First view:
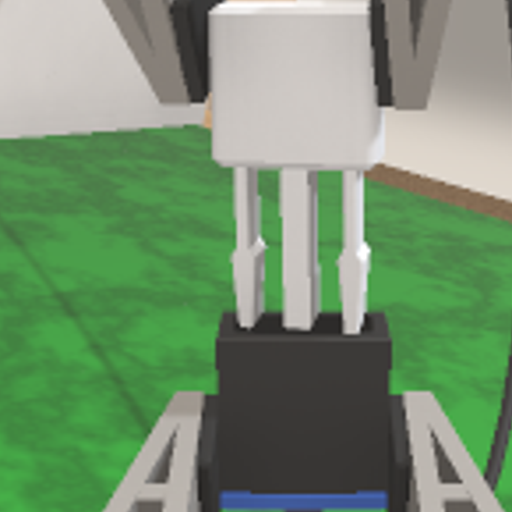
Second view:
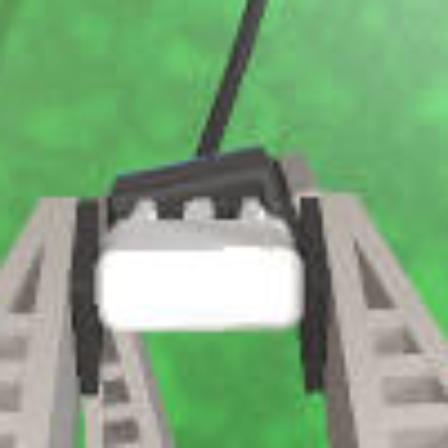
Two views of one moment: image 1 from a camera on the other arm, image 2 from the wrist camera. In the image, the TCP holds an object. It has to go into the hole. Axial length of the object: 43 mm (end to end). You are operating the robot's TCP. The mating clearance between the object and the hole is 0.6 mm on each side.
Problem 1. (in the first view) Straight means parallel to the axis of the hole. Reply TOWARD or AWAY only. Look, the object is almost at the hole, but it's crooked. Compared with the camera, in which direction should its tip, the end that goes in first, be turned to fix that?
TOWARD

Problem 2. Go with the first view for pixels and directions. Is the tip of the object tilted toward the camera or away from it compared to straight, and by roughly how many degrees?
Away from the camera, 2°

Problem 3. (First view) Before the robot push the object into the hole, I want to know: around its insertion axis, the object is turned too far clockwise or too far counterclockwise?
Too far clockwise

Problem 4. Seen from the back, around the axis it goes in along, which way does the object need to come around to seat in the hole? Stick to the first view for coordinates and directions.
Counterclockwise

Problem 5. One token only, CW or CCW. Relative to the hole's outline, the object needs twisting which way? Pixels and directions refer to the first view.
CCW
